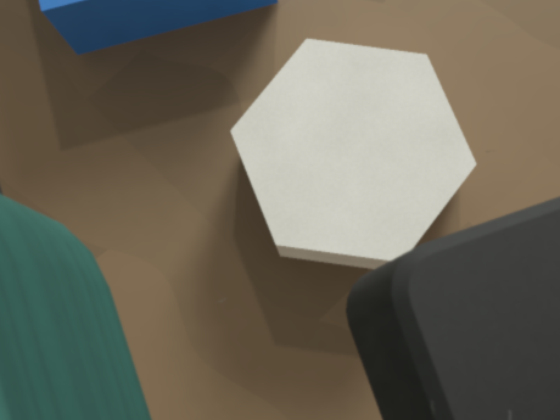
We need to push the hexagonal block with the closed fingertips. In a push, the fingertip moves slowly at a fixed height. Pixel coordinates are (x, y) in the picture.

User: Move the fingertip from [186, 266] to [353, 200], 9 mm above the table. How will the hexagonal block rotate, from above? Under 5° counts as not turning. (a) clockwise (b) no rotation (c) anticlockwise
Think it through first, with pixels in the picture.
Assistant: In the picture, it goes mostly right.
The center of mass is at [350, 158]. Projected to the push's height, it's at [350, 163].
The push's line passes below the center of mass.
Pushing right, below the center of mass, turns it counterclockwise.
Answer: c
